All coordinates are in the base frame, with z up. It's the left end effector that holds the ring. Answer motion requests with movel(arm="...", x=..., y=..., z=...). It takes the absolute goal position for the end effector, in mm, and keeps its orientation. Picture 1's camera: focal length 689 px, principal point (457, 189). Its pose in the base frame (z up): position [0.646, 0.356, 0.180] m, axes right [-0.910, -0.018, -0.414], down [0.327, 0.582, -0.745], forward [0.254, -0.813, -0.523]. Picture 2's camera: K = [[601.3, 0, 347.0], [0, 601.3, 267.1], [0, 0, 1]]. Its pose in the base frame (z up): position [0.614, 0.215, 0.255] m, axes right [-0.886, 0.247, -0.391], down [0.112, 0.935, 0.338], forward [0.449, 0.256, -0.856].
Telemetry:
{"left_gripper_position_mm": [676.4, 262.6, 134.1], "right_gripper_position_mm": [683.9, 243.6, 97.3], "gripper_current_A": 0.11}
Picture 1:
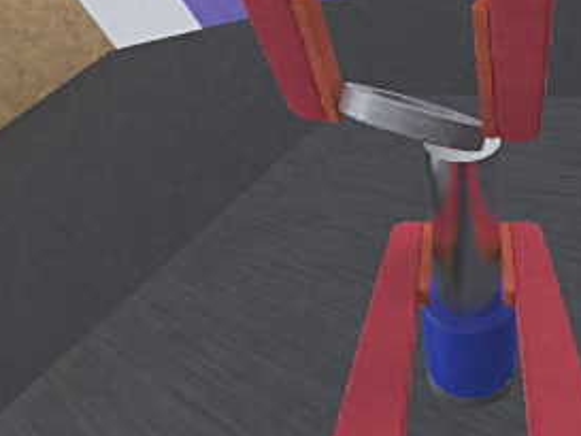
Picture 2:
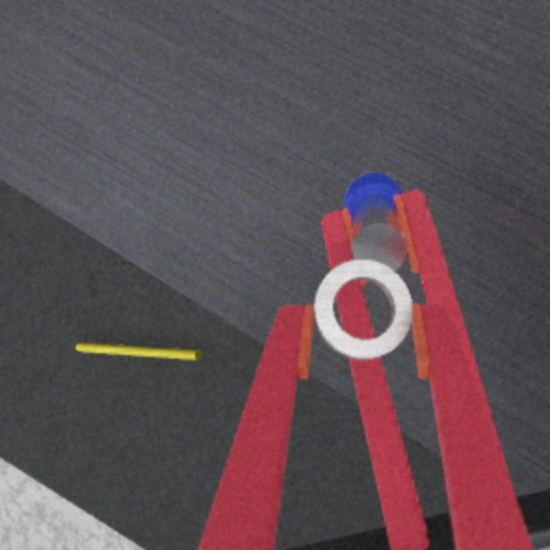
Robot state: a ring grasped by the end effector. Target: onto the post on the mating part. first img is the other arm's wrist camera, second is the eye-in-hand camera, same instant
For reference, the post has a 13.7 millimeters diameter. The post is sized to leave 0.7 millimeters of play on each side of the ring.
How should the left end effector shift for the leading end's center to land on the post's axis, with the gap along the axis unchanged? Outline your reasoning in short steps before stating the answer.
Now at [676.4, 262.6, 134.1]
Move by [-7.1, -11.2, -2.5]
x: 676.4 - 7.1 = 669.3
y: 262.6 - 11.2 = 251.4
z: 134.1 - 2.5 = 131.6
Answer: movel(arm="left", x=669.3, y=251.4, z=131.6)
